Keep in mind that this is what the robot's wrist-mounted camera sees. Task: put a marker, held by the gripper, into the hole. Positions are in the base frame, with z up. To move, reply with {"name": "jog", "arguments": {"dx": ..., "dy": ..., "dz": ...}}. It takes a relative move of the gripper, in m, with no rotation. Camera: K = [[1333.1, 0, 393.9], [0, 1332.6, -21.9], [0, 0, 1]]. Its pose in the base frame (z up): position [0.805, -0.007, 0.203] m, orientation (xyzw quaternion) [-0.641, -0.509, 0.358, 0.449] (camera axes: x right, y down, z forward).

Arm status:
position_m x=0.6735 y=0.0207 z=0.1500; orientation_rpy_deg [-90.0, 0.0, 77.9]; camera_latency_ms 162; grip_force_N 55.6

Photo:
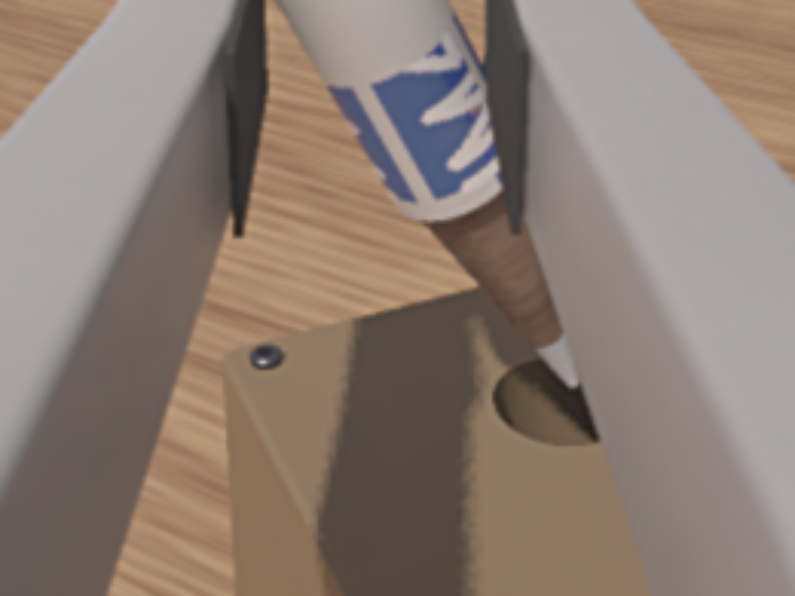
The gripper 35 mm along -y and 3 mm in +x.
{"name": "jog", "arguments": {"dx": 0.0030, "dy": -0.0350, "dz": 0.0000}}
